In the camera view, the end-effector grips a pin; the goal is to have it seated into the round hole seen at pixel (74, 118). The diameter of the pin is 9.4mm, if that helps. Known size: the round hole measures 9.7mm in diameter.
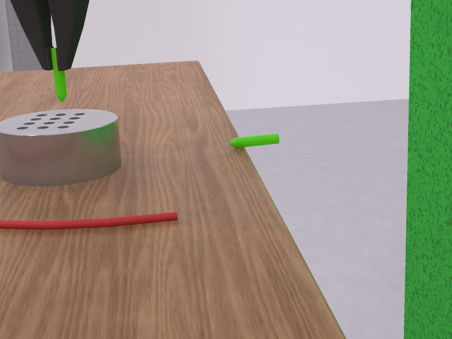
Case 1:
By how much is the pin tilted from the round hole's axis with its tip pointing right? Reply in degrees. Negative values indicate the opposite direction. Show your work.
Tip at [62, 102]
20 mm back along its center line: [59, 78]
If it were straight, that would be at [59, 78]
The difference has a component of 0.0 px right
At about 1.19 px/mm, that's 0.0 / 1.19 = 0.0 mm
Its top leans asin(0.0 / 20) = 0° that way
So: 0
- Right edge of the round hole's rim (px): [80, 117]
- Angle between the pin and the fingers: 0 degrees
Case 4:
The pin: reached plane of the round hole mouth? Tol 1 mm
No
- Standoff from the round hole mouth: 13.9 mm
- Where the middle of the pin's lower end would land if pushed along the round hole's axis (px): [63, 117]
